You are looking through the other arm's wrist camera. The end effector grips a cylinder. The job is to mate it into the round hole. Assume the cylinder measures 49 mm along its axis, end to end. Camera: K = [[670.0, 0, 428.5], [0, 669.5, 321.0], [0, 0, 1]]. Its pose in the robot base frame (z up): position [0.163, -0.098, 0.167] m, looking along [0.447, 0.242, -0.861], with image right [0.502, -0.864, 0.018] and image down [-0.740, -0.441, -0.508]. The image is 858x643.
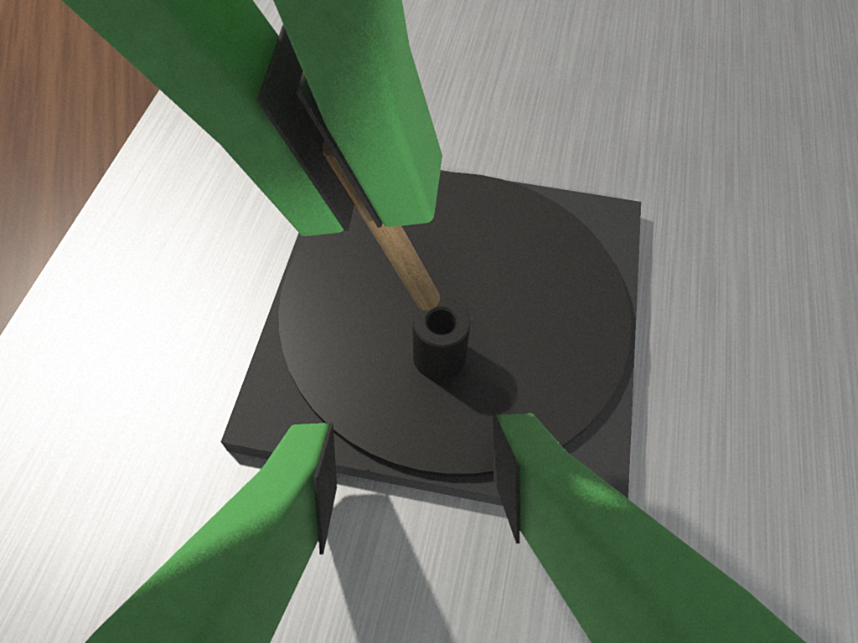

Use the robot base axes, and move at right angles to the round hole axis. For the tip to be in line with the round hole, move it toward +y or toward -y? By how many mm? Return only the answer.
-y, 2 mm

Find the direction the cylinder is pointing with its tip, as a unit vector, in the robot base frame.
[0.15, -0.29, -0.95]

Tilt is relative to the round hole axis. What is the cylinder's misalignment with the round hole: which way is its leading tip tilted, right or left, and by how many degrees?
Right, 19 degrees

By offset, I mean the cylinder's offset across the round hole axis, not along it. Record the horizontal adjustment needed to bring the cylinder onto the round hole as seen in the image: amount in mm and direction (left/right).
3 mm right

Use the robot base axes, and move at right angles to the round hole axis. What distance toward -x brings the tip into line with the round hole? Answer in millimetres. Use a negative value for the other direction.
-4

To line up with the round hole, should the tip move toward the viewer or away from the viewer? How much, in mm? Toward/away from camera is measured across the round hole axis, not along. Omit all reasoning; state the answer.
away, 2 mm
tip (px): (428, 300)
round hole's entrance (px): (441, 320)
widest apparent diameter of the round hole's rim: 29 px
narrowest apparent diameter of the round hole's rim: 25 px
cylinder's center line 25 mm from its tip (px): (388, 232)
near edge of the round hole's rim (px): (441, 333)
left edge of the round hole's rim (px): (427, 320)
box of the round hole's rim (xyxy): [427, 308, 456, 333]
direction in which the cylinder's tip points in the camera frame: [0.31, 0.50, 0.81]

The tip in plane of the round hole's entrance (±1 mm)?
no
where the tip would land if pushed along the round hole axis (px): (427, 328)
